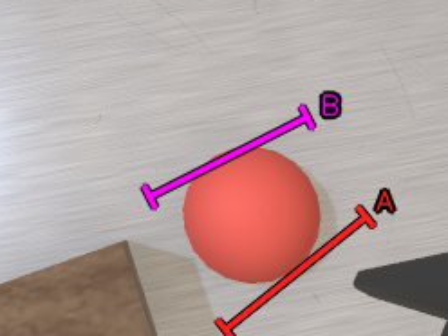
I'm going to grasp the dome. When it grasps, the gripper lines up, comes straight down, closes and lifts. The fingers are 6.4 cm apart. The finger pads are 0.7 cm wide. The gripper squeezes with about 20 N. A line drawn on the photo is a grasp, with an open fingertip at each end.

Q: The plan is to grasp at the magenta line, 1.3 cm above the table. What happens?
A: It slips out as the fingers close.
